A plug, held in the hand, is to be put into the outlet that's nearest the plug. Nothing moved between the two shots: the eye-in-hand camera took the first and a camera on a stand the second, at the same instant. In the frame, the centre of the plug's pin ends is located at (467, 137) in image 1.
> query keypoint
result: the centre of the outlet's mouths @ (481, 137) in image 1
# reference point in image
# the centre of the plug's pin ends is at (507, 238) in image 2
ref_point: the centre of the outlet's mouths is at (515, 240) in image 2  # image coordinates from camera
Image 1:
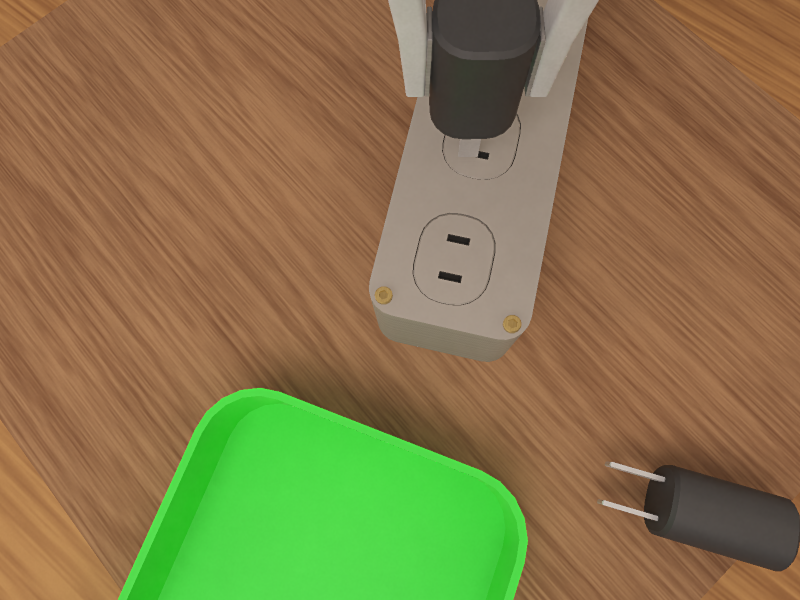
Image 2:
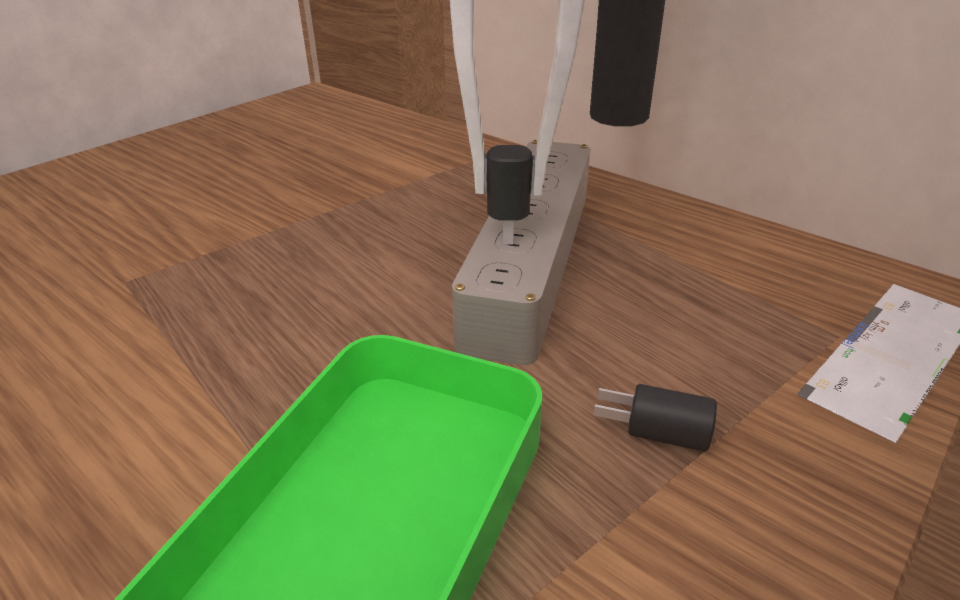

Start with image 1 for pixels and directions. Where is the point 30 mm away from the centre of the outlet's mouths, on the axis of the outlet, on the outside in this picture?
(492, 83)

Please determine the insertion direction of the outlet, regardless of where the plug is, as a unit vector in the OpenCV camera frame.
[0.02, 0.25, 0.97]

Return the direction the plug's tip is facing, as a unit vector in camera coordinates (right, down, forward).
[0.02, 0.25, 0.97]

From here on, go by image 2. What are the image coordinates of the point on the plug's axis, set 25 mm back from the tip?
(508, 202)

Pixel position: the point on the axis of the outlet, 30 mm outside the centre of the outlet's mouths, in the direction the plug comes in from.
(516, 196)

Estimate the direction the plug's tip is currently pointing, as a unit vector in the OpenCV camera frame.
[0.01, 0.82, 0.57]

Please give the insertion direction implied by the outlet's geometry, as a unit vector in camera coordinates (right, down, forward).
[0.01, 0.82, 0.57]

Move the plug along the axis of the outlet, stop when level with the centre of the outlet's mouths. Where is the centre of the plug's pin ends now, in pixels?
(507, 240)

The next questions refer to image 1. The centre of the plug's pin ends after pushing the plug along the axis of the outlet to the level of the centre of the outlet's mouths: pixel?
(466, 139)

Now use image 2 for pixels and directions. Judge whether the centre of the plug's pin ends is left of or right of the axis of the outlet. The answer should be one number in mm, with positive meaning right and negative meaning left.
-4.9

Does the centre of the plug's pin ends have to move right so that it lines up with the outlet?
Yes

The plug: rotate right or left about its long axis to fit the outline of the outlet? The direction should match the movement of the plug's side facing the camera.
Left

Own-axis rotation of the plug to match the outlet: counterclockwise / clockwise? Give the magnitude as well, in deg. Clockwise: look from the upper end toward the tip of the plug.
13.4° clockwise

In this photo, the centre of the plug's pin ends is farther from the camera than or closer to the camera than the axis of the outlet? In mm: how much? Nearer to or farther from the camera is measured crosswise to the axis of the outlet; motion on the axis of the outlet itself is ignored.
1.0 mm closer

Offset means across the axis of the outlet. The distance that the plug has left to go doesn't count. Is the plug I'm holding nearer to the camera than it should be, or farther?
It's nearer than it should be.

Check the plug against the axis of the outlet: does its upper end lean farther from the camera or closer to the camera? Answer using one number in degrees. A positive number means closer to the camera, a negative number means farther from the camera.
0.0

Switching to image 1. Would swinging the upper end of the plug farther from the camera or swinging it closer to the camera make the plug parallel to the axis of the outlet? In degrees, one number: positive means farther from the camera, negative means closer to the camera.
0.0
